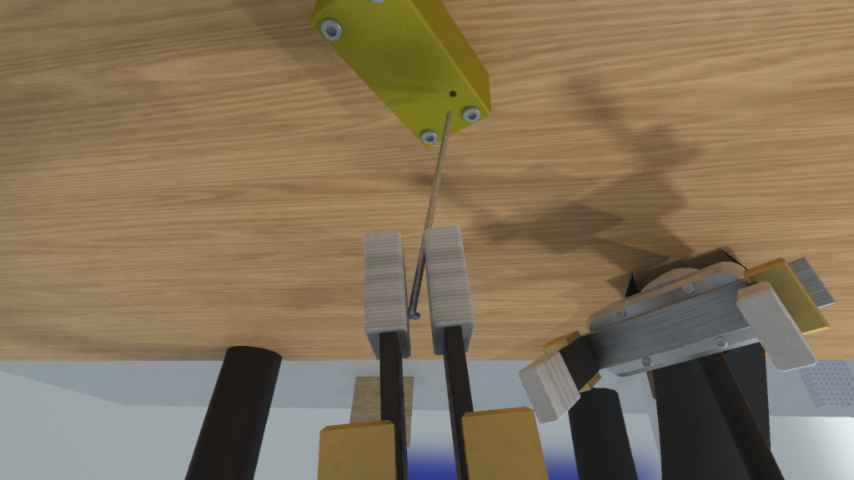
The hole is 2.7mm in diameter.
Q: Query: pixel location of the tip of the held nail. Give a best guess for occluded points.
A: x=450, y=109
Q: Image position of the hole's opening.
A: x=452, y=94
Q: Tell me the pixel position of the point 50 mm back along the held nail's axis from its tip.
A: x=426, y=235
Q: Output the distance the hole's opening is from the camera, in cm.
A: 15.1 cm
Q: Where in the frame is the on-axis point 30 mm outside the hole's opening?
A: x=452, y=153
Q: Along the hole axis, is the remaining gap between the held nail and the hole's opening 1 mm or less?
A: No
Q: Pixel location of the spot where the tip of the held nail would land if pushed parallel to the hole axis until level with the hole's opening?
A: x=450, y=94
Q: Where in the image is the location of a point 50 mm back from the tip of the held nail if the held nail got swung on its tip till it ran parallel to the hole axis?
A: x=448, y=225
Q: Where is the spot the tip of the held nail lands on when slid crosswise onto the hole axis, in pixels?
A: x=452, y=110
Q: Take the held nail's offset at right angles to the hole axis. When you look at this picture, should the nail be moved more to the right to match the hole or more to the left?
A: right
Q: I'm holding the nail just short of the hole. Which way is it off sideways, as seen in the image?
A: Left.
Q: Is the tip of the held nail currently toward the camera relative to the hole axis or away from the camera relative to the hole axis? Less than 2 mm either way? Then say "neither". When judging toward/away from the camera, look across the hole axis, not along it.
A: neither
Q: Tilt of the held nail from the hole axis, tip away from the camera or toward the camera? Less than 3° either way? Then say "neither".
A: Toward
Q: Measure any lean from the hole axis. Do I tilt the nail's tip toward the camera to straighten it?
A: No.
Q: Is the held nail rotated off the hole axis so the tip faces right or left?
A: Right
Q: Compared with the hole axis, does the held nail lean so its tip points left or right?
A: Right
